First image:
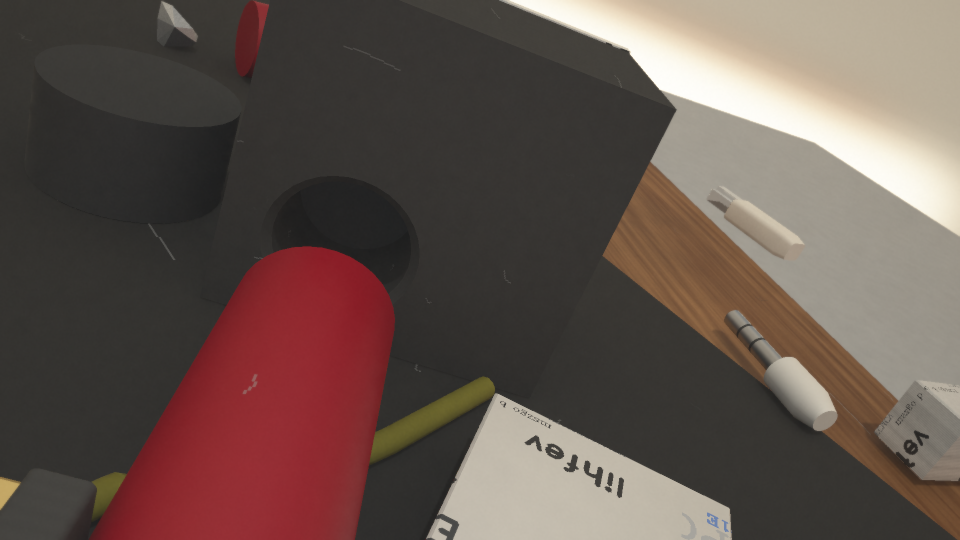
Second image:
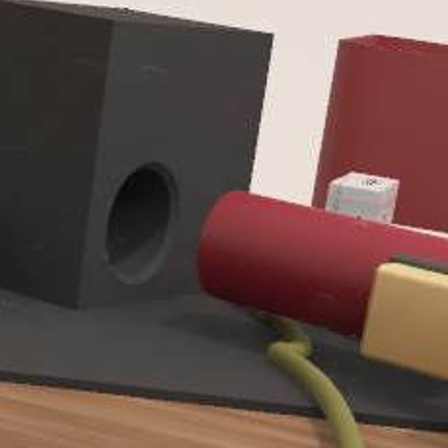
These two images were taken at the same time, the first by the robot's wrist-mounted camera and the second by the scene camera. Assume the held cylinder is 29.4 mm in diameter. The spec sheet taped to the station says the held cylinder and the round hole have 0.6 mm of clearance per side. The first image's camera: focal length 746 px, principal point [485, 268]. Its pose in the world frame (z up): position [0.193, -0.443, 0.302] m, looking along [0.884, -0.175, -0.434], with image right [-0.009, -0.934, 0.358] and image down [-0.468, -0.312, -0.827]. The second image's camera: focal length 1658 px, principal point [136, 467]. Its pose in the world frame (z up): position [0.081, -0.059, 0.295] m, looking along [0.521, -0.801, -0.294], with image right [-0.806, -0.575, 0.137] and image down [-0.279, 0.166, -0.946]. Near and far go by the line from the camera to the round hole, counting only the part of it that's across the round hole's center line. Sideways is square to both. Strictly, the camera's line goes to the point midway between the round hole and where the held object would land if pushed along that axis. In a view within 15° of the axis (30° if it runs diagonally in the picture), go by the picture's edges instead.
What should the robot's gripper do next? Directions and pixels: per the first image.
It's lined up and straight, so guide it straight in.
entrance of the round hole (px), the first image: [340, 250]
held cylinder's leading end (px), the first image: [314, 318]
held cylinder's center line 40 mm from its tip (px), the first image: [257, 471]
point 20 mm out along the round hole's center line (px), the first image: [323, 296]
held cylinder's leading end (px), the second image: [228, 244]
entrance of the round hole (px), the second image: [143, 223]
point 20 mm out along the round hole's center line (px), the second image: [203, 238]
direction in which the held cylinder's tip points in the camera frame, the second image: [-0.80, -0.28, 0.52]
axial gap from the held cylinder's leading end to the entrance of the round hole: 28.0 mm
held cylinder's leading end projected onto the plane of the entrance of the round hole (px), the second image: [143, 223]
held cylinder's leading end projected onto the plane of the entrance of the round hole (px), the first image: [340, 250]
